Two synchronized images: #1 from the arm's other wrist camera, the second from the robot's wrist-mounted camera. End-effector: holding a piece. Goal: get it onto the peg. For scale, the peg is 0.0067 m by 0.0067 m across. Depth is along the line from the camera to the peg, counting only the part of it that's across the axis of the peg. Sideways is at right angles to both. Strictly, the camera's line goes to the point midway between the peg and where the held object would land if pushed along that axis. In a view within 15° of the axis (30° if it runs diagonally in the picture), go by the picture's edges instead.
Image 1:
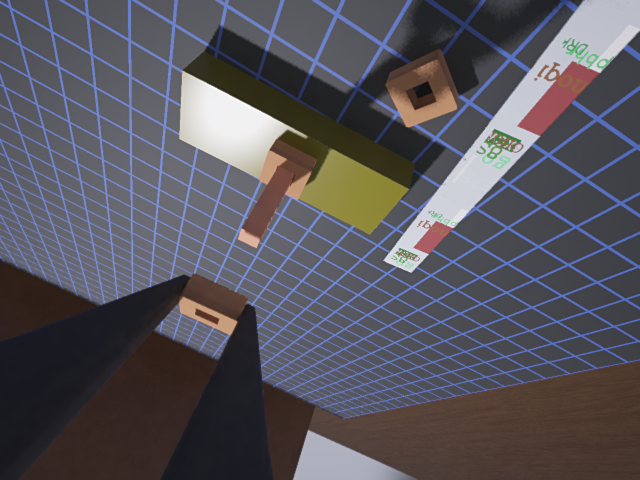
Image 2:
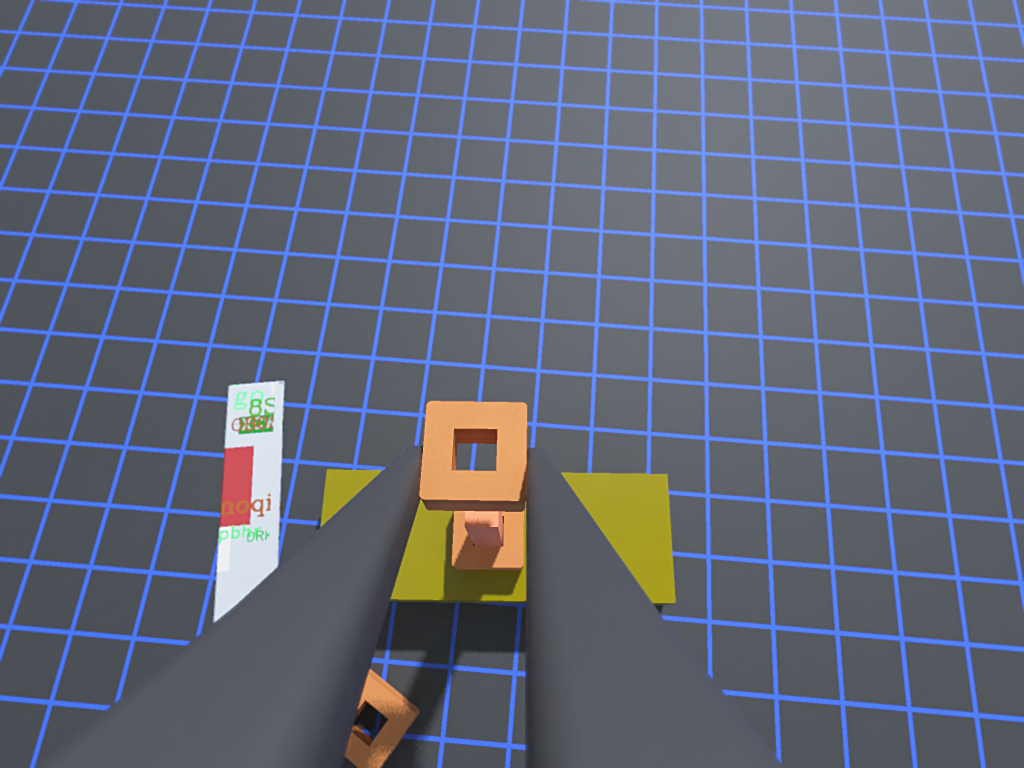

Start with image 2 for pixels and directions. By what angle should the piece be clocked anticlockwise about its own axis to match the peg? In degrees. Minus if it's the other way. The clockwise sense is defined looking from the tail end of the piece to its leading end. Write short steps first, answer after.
Across its leading end, its midline runs from (428, 462) to (526, 464)
Matched to the peg, that would run from (428, 462) to (526, 464)
So it's rolled about 0°
Answer: 0

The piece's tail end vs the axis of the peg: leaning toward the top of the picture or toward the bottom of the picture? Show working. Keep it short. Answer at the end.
Leading end at (477, 463)
10 mm back along its center line: (473, 444)
If it were straight, that would be at (473, 449)
The difference has a component of 5.2 px toward the top of the picture
At about 5.99 px/mm, that's 5.2 / 5.99 = 0.9 mm
Its tail end leans asin(0.9 / 10) = 5° that way, so its leading end points toward the bottom of the picture
Answer: up

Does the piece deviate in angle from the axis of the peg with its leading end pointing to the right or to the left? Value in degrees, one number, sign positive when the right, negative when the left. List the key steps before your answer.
Leading end at (477, 463)
10 mm back along its center line: (473, 444)
If it were straight, that would be at (473, 449)
The difference has a component of 0.1 px to the left
At about 6.15 px/mm, that's 0.1 / 6.15 = 0.0 mm
Its tail end leans asin(0.0 / 10) = 0° that way
Answer: 0

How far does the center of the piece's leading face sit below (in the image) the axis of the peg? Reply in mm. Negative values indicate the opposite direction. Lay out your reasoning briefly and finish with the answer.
Leading end at (477, 463), peg at (481, 509)
Gap along the axis ≈ 19.7 mm
Pushed straight on, it lands at (482, 485)
Its miss has a component of 24.5 px toward the top of the picture
Scale that way ≈ 4.95 px/mm
Offset = 24.5 / 4.95 = 4.9 mm
Answer: -4.9
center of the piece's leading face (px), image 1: (219, 294)
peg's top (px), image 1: (249, 238)
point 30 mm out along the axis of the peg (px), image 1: (204, 318)
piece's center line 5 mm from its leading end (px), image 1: (211, 309)
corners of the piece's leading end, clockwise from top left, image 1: (193, 272), (249, 297), (241, 313), (192, 291)
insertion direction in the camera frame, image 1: [0.30, -0.74, 0.60]
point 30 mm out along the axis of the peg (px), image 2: (472, 479)
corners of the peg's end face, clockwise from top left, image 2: (465, 492), (498, 493), (498, 527), (464, 526)
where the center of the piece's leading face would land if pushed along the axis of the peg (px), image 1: (246, 245)
